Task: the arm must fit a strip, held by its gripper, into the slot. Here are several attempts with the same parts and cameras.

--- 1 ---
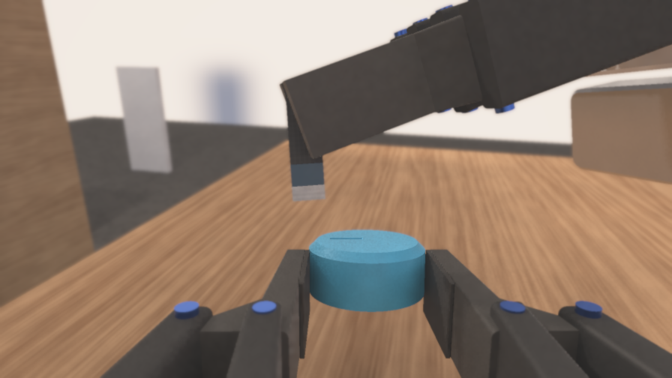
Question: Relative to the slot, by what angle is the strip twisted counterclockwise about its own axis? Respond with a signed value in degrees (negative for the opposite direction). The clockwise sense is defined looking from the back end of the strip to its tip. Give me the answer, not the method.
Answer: 7
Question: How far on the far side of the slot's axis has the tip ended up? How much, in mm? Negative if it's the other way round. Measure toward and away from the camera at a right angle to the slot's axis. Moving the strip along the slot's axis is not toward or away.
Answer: -17.5
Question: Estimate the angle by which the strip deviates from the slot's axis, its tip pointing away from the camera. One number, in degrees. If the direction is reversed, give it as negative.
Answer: 3
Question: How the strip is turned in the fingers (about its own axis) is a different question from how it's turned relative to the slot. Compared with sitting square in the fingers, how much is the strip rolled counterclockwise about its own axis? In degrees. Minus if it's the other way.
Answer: -5
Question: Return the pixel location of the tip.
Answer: (309, 200)

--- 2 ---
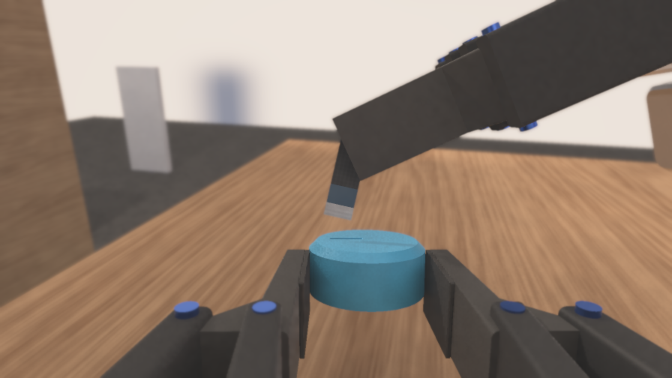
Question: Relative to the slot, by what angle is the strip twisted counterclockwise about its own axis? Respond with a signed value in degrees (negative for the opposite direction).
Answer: 0
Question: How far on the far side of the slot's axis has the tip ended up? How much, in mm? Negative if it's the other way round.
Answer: -1.2
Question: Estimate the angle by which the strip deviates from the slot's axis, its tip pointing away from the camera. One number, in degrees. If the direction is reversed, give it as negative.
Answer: -3
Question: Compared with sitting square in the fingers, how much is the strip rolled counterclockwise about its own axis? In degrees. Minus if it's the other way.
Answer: 0
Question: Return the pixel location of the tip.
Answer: (337, 217)

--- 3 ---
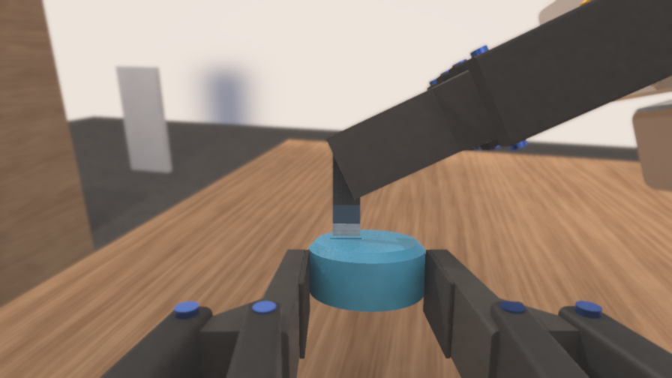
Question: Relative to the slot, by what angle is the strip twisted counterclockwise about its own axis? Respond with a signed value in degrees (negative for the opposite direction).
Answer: 0
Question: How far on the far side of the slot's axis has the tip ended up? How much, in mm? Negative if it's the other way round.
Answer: 0.0
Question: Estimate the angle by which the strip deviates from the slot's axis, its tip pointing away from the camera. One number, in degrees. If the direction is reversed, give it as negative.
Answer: 0
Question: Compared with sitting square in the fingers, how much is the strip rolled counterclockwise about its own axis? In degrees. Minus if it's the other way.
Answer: 0
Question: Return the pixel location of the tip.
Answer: (346, 235)

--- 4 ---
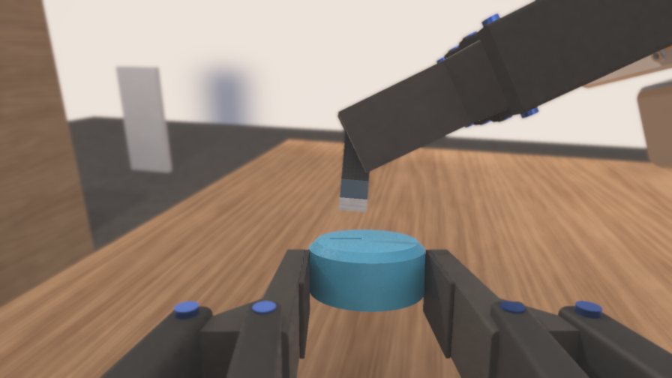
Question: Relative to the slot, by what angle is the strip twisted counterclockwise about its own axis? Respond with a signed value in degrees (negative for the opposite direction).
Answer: 0
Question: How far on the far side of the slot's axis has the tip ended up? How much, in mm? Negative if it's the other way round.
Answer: 0.3
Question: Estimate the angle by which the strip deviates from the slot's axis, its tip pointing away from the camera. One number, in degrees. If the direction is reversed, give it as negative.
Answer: -7
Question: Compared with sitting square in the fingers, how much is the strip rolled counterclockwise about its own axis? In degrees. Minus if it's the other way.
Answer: 0
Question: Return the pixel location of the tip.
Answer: (352, 210)

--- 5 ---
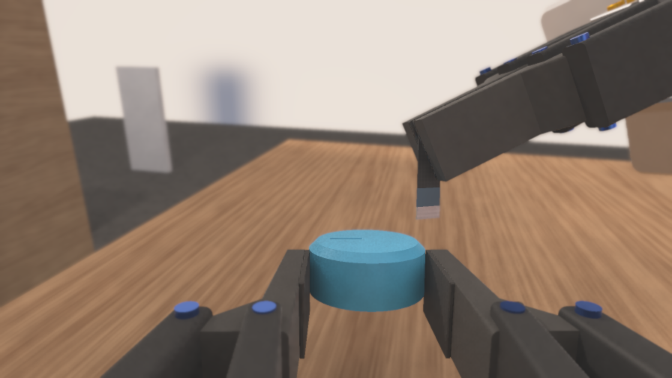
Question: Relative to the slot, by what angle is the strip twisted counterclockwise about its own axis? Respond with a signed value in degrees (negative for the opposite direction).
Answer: 24
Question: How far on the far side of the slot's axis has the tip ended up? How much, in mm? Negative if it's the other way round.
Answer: 4.6
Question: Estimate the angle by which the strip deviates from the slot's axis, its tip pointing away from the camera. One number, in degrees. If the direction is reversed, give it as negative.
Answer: 0
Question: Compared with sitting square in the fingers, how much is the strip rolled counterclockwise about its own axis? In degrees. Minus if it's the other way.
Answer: 12
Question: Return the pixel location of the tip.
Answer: (427, 218)

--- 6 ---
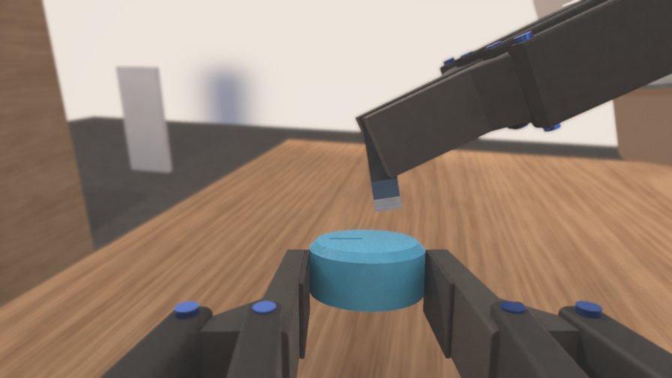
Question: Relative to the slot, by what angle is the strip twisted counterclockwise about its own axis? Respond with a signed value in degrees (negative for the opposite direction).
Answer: -16
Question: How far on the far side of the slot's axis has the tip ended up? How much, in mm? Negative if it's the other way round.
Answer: 4.9
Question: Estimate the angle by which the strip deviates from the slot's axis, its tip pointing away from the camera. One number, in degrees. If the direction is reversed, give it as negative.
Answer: -7
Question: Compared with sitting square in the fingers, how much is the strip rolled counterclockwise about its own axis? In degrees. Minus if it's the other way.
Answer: -22
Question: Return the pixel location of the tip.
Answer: (388, 210)
